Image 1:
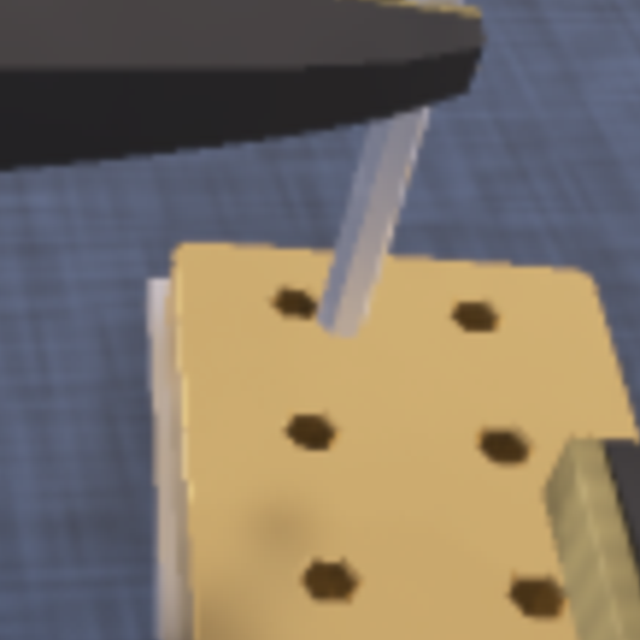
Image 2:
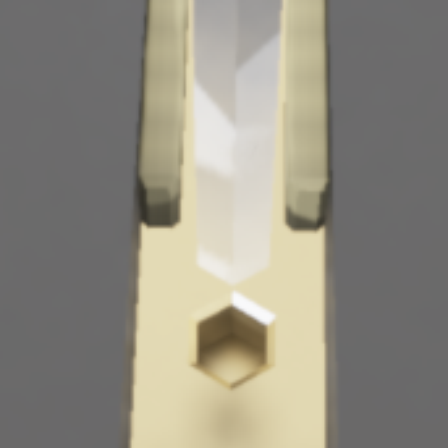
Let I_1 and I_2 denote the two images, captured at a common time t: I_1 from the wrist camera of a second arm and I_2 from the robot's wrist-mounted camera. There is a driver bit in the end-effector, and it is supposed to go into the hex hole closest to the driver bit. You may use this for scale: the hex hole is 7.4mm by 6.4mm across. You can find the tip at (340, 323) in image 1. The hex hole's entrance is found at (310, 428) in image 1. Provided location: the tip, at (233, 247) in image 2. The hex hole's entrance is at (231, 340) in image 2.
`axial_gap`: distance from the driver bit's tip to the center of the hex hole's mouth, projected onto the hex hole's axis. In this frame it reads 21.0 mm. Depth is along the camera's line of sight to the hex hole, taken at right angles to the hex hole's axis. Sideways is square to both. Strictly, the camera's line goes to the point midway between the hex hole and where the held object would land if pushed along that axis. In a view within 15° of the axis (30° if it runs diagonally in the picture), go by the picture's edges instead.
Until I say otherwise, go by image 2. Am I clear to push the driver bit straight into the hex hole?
Yes. It's lined up and straight, so slide it straight in.
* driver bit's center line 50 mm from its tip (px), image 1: (430, 11)
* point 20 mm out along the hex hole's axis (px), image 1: (340, 329)
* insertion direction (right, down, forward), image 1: [-0.03, 0.71, 0.71]
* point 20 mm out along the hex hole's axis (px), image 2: (234, 250)
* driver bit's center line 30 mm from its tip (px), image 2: (236, 70)
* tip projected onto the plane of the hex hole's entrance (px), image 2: (231, 342)
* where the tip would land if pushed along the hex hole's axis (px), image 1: (309, 428)
